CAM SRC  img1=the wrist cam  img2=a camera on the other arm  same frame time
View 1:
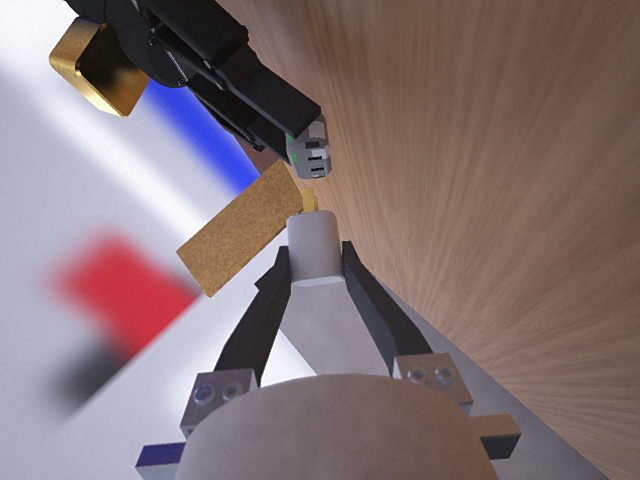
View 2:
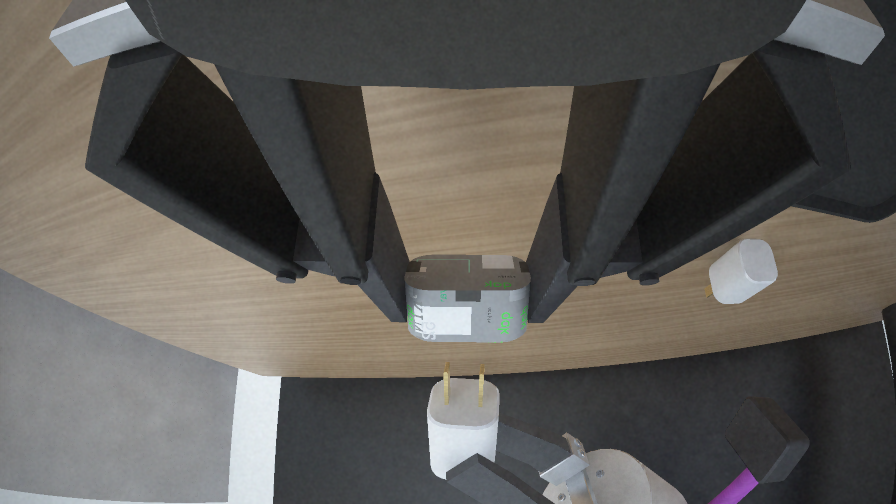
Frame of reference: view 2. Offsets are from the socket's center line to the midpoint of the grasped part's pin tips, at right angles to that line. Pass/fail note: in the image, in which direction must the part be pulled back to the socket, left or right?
Right

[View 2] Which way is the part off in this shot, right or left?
It's off to the left.

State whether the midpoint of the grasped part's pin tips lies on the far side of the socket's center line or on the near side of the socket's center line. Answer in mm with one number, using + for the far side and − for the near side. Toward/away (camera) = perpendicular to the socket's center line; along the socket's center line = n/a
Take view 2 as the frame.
-6

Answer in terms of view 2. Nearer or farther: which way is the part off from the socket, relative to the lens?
Nearer

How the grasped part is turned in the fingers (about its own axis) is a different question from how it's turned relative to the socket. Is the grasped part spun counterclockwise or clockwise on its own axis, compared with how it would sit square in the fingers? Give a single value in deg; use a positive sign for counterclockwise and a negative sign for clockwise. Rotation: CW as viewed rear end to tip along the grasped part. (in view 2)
9.8

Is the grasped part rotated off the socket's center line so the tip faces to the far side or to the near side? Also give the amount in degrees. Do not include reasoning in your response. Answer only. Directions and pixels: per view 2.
near side, 0.9 degrees

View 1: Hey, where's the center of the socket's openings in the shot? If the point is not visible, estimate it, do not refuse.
(316, 164)

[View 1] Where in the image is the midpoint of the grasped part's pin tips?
(309, 192)

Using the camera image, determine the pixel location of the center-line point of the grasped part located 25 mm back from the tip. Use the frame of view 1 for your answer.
(313, 233)

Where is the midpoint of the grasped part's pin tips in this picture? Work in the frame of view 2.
(464, 368)

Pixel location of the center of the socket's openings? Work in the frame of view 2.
(467, 319)

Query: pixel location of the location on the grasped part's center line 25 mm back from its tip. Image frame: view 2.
(463, 415)

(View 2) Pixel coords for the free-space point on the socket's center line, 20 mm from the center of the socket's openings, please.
(467, 364)

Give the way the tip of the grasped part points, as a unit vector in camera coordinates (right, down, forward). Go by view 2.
[-0.02, -0.89, -0.45]

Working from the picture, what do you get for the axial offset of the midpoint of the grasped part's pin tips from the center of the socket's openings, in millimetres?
17 mm

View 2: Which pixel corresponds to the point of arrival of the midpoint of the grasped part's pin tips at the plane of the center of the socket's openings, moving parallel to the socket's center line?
(464, 329)

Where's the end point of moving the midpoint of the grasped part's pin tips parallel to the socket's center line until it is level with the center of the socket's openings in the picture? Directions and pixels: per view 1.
(307, 166)
